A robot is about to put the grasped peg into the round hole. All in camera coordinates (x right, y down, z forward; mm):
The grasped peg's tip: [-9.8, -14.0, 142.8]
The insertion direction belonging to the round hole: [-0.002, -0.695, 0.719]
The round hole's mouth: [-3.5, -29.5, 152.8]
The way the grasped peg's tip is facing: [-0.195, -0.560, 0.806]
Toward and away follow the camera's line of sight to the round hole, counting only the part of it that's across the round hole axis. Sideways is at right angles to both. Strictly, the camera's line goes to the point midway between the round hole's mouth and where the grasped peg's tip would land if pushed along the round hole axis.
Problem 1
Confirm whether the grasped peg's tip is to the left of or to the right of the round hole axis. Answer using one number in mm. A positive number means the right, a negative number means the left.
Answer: -6.0

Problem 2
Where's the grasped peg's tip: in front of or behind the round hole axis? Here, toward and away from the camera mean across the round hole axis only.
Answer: Behind

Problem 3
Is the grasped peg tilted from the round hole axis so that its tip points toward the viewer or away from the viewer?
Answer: Away

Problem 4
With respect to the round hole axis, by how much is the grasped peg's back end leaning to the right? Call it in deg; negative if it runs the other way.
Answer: 10
